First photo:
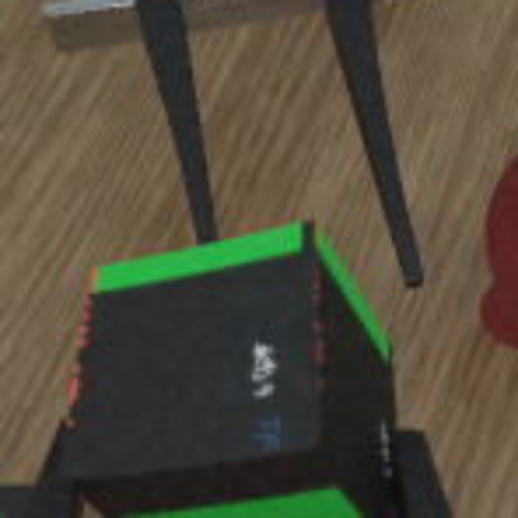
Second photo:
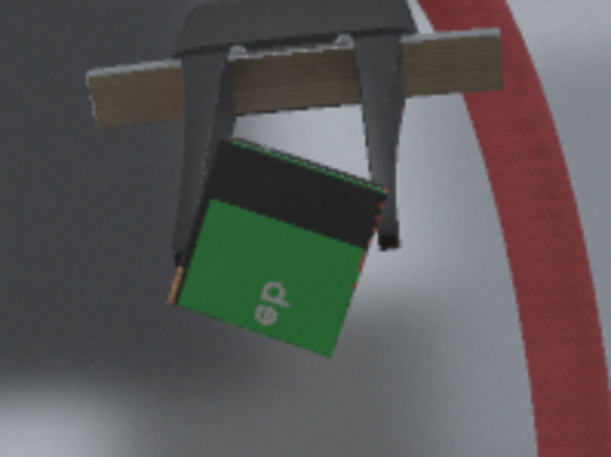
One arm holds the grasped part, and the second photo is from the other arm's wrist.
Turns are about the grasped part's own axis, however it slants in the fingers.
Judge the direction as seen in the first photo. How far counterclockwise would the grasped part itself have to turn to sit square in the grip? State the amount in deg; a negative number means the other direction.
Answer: -24
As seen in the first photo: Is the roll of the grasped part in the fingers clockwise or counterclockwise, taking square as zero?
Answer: counterclockwise
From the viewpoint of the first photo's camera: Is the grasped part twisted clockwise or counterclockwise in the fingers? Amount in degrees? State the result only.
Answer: 24° counterclockwise
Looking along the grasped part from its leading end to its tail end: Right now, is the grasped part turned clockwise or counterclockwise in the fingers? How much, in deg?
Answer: 24° clockwise
